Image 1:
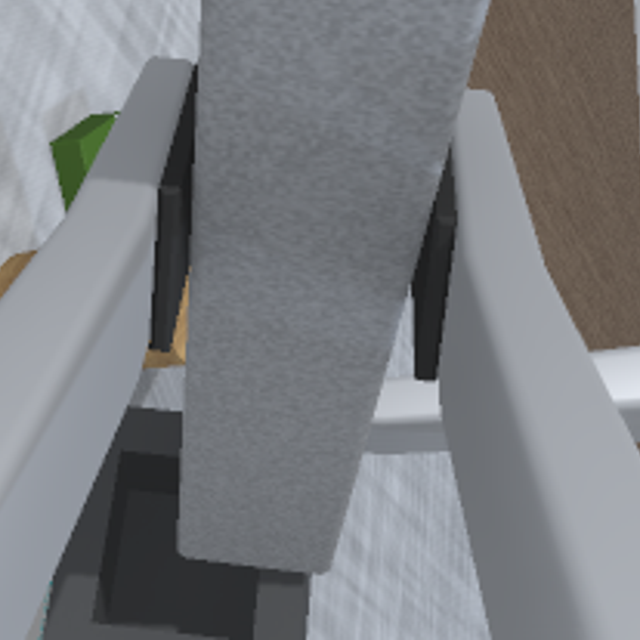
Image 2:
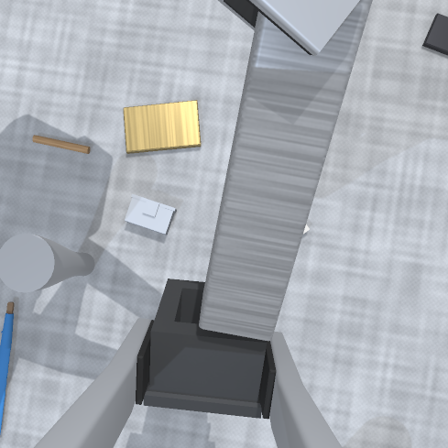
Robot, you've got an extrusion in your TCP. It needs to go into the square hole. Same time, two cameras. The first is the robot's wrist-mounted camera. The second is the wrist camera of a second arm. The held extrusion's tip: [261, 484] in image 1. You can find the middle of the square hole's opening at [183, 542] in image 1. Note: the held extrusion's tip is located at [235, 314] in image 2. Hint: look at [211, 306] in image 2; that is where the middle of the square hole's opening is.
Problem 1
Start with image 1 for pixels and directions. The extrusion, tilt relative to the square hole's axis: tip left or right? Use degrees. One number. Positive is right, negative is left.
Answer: -2
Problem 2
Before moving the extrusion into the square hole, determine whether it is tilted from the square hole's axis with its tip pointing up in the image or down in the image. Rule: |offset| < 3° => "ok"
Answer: down
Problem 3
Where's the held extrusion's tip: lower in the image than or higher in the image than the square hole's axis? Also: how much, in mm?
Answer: higher, 6.1 mm
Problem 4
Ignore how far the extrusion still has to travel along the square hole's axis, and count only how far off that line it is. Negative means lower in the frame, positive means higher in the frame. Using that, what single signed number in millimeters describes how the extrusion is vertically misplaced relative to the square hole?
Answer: +6.1 mm
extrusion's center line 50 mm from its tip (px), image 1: [288, 309]
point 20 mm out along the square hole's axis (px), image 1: [179, 502]
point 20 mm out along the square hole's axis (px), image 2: [216, 248]
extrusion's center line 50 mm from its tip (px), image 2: [277, 139]
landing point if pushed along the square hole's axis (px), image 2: [233, 325]
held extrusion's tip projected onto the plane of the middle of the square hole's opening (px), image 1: [261, 492]
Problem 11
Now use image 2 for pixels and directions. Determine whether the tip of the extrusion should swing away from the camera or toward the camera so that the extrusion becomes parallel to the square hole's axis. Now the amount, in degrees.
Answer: toward, 2°
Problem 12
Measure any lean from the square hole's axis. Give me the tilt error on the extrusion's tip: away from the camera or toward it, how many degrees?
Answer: Away from the camera, 2°
